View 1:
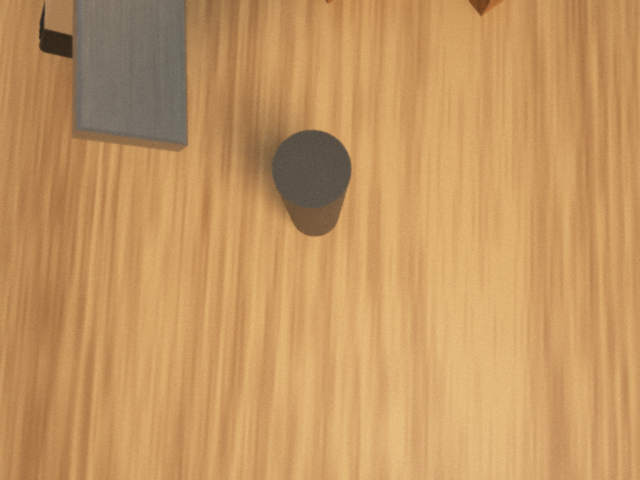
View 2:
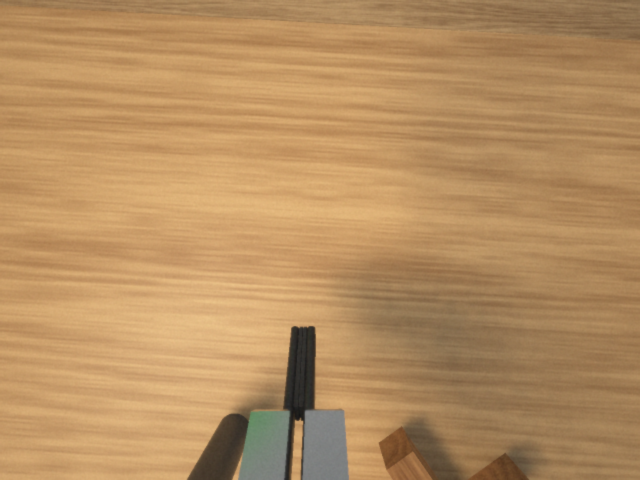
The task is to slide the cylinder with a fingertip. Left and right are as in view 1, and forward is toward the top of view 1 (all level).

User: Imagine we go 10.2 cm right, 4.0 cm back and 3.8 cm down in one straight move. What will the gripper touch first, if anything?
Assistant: The cylinder
